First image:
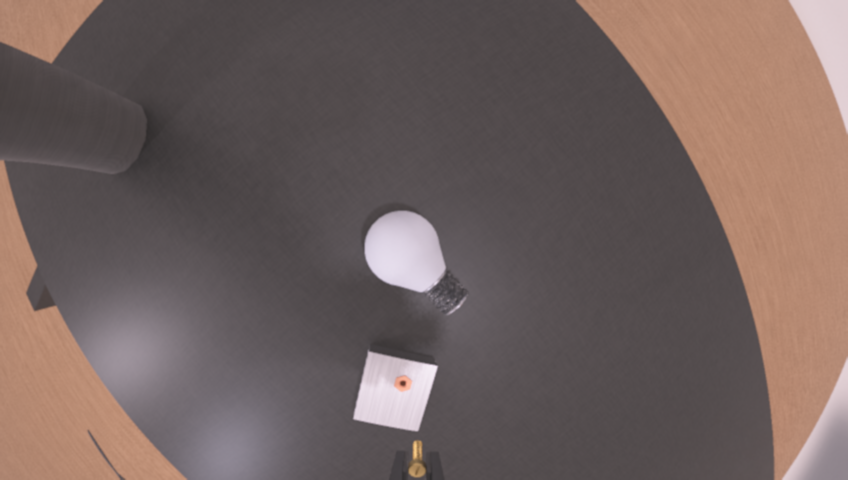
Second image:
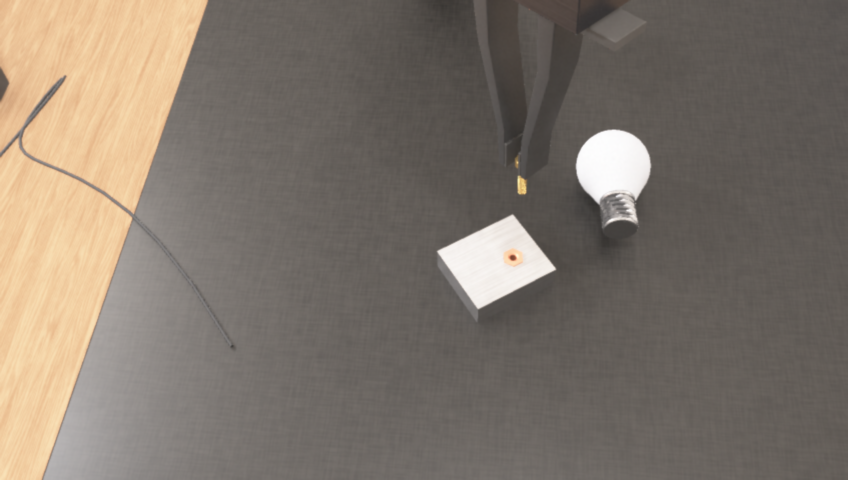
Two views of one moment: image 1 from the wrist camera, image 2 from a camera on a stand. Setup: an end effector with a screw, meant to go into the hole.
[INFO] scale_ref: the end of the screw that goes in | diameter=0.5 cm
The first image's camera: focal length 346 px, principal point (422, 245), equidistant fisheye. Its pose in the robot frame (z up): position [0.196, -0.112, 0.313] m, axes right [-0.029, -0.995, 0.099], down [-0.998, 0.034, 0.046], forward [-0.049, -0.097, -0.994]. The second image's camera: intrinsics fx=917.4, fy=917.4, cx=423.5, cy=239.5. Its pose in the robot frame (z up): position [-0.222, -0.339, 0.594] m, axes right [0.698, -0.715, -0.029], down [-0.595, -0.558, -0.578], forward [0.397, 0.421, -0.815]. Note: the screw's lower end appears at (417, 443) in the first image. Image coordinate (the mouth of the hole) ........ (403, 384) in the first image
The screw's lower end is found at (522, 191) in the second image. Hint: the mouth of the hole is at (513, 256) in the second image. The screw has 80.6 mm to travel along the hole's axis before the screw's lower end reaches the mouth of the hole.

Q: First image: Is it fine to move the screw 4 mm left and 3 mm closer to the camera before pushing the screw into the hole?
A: No. Tilt the screw's tail end 5 degrees right and 4 degrees farther from the camera, pivoting on its leading end. Then make that move, and slide it straight in.
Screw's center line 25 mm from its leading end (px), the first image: (417, 467)
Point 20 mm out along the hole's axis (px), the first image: (404, 395)
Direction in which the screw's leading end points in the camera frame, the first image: [0.00, 0.01, 1.00]
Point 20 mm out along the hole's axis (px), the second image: (514, 240)
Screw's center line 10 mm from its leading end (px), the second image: (522, 180)
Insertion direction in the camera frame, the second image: [0.03, 0.58, 0.82]
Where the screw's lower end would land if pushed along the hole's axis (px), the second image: (515, 262)
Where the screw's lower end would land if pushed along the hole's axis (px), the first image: (409, 386)
